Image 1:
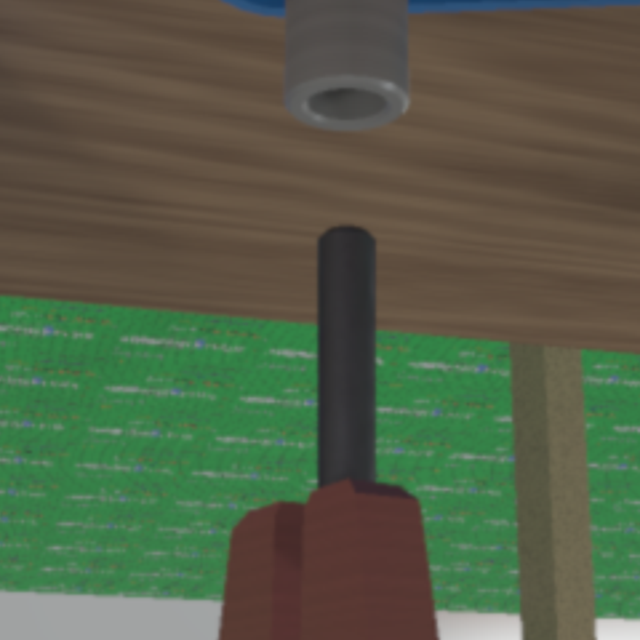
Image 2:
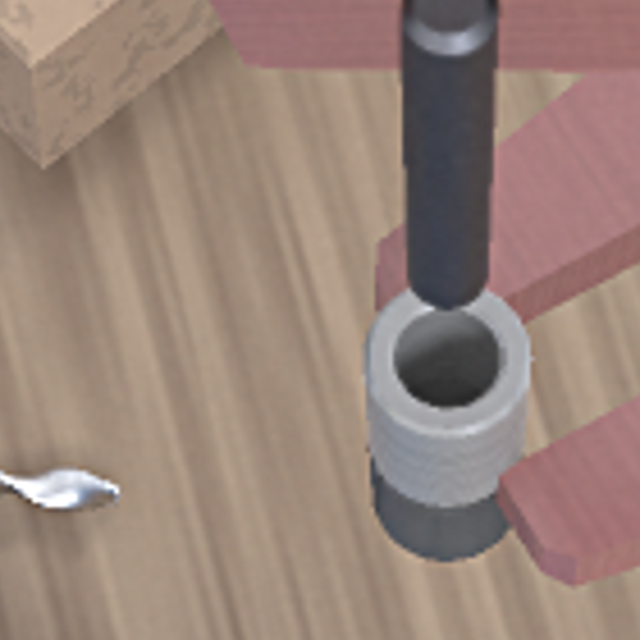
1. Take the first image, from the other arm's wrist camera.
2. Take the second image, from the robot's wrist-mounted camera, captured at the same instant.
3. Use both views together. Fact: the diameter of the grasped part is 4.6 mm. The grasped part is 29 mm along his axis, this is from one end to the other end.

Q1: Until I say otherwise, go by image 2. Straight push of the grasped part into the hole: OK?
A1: Yes. It's lined up and straight, so guide it straight in.
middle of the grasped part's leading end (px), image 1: (346, 232)
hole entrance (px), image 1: (346, 107)
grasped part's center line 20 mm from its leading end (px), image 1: (346, 476)
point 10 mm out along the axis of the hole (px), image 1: (346, 223)
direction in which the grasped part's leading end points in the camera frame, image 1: [0.00, -0.98, 0.19]
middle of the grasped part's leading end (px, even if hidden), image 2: (447, 276)
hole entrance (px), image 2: (447, 355)
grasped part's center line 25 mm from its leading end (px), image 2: (449, 42)
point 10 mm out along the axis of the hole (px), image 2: (447, 282)
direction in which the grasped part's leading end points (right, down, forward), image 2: [-0.01, 0.23, 0.97]
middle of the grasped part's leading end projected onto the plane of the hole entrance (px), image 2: (447, 355)
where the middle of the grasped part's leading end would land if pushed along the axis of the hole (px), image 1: (346, 107)
